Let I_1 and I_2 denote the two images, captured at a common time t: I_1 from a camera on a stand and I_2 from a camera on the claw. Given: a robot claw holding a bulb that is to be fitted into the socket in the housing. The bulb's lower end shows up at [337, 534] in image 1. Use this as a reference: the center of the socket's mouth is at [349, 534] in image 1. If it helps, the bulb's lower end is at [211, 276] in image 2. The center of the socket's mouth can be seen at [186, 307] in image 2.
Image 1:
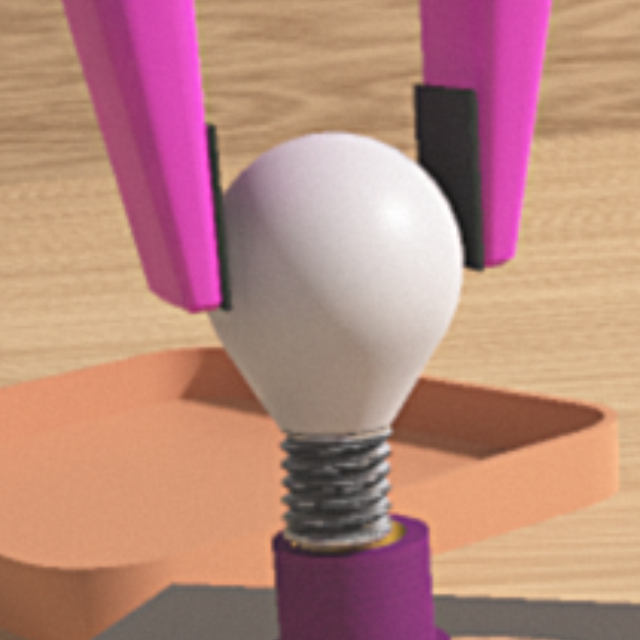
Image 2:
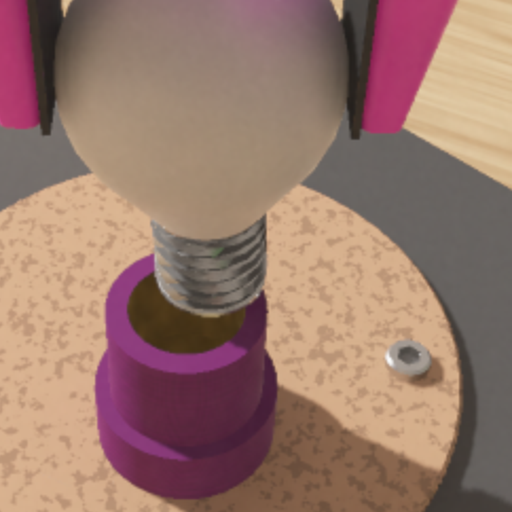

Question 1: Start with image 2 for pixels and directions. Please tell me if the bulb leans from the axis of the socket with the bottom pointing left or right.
right
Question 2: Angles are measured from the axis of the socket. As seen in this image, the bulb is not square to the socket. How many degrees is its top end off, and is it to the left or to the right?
2.8 degrees, to the left
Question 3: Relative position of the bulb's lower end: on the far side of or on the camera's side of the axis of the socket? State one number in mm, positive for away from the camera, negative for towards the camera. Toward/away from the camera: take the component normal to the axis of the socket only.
+3.9
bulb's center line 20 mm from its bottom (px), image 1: [333, 372]
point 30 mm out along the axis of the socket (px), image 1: [333, 294]
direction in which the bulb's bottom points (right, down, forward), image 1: [0.05, 0.92, 0.38]
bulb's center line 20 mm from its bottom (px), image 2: [205, 157]
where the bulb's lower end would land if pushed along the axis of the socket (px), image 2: [211, 284]
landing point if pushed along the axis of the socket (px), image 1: [338, 545]
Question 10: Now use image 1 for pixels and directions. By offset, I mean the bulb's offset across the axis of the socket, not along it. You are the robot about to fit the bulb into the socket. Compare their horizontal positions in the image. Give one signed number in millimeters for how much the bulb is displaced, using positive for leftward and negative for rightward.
+1.6 mm
